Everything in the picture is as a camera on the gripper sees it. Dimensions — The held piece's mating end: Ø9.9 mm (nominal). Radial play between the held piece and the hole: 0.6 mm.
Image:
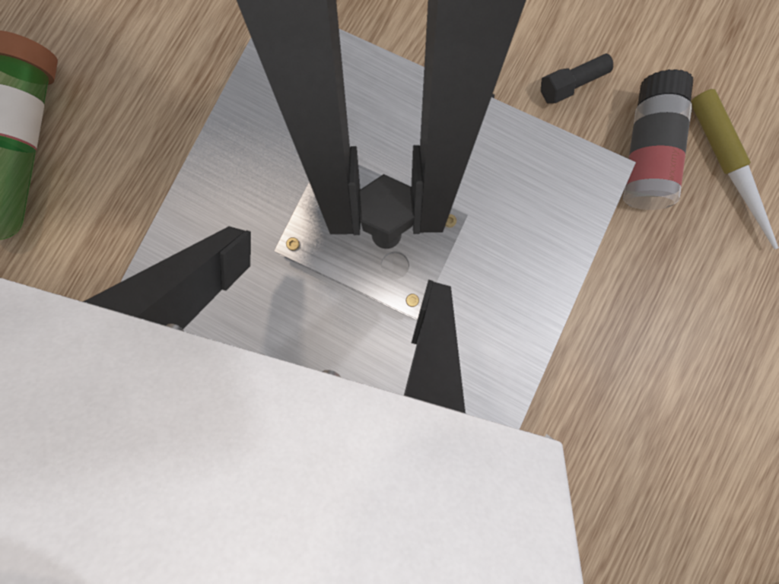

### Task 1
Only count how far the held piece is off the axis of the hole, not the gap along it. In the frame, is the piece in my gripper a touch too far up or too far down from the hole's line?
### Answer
up
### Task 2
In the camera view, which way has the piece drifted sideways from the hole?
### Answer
To the left
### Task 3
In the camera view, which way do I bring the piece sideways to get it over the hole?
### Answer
To the right
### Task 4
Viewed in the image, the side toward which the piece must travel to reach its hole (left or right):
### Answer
Right
